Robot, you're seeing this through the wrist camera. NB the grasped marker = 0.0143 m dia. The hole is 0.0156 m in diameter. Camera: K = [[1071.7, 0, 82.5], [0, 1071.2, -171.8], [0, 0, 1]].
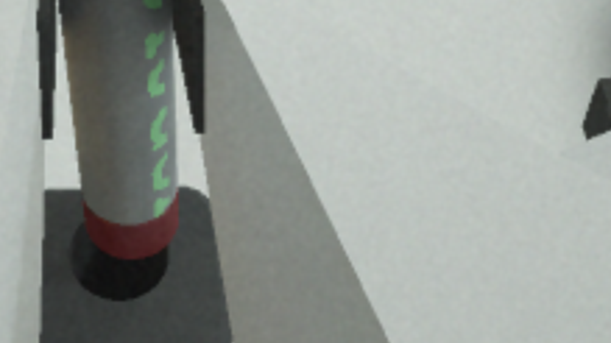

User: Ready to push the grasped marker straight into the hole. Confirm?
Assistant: Not yet. Shift the grasped marker 2.1 mm left and 1.1 mm closer to the camera. Then push it straight in.
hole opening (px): (118, 252)
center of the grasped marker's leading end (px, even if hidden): (132, 218)
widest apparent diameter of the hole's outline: 101 px
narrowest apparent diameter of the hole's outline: 92 px
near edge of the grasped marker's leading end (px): (133, 256)
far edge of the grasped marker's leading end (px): (131, 183)
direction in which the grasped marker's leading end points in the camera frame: [0.07, 0.79, 0.61]
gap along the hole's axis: 7.4 mm
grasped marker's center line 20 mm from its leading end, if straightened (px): (130, 137)
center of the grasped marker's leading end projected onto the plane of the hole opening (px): (132, 246)
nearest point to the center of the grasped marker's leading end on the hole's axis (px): (118, 225)
